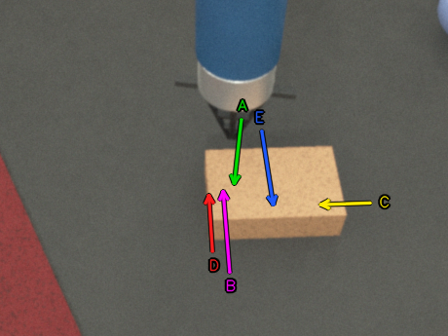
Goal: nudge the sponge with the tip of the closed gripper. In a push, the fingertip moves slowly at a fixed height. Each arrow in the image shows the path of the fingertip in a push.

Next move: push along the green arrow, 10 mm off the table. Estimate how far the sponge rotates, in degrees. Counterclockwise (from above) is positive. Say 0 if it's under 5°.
18
